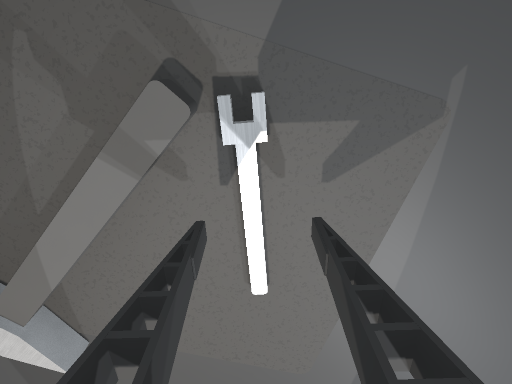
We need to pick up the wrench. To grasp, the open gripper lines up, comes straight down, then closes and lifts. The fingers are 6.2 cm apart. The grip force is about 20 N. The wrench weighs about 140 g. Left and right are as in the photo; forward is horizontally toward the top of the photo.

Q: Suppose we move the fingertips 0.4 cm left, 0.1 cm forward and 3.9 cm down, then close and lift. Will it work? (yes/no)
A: yes

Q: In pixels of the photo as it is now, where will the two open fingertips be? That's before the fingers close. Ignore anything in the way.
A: (209, 200) and (295, 198)
